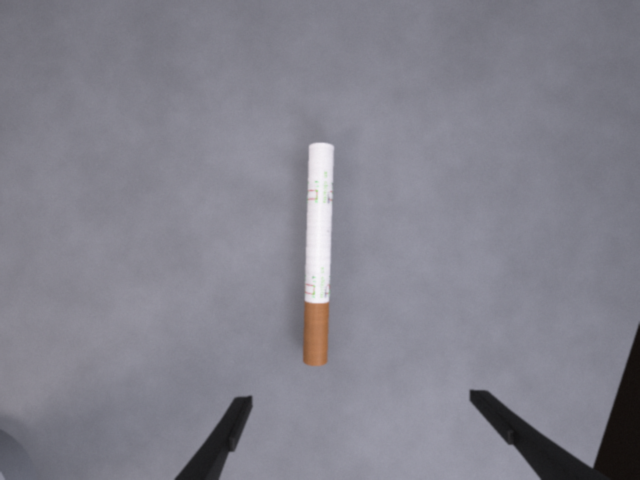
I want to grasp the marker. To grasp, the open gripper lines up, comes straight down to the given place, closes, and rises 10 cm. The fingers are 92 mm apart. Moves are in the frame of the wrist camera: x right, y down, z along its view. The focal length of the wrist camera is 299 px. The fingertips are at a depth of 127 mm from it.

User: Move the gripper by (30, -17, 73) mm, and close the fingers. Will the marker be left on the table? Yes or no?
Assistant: Yes

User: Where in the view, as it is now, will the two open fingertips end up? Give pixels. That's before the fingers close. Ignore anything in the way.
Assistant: (321, 317) and (459, 313)
